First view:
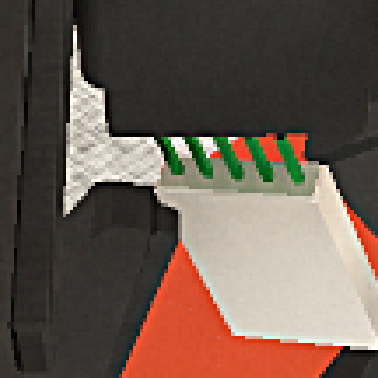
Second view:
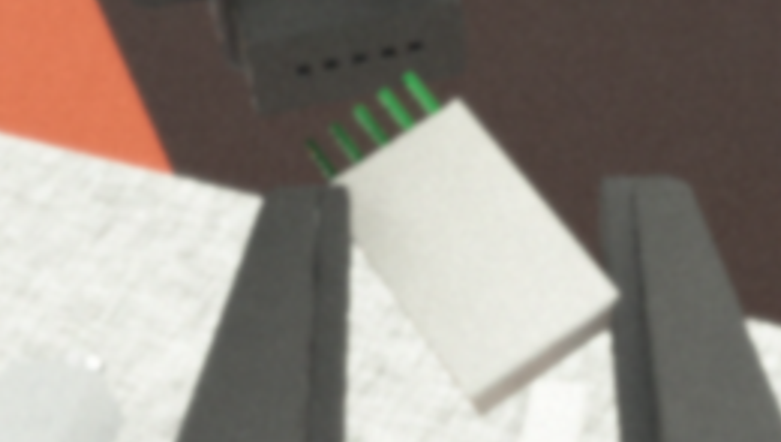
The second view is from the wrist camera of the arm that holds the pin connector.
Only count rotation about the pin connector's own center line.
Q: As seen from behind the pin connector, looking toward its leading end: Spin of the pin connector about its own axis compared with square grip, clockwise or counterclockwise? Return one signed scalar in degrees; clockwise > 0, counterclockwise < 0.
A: -15
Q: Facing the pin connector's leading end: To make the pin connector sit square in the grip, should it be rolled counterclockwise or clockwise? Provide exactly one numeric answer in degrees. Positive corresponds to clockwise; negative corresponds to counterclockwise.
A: -15
